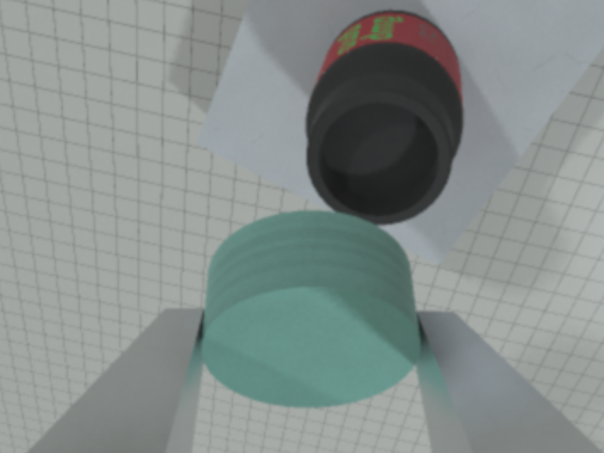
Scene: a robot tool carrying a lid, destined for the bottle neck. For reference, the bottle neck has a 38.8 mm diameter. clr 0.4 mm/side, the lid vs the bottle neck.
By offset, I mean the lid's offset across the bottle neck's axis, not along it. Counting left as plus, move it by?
-10.2 mm
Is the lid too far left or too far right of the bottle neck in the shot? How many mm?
Left, 10.2 mm
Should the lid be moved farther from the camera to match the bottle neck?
No
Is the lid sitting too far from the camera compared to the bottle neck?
Yes
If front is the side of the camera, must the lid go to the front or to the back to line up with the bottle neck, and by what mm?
To the front, 4.6 mm.
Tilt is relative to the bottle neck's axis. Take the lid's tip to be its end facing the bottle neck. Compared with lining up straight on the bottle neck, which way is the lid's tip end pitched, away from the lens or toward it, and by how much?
Toward the lens, 14.3°
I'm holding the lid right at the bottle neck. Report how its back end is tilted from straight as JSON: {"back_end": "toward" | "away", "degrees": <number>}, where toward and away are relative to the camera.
{"back_end": "away", "degrees": 14.3}
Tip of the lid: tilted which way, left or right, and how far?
10.9° to the left
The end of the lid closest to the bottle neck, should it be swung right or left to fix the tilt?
It should be swung right.
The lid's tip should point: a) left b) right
b
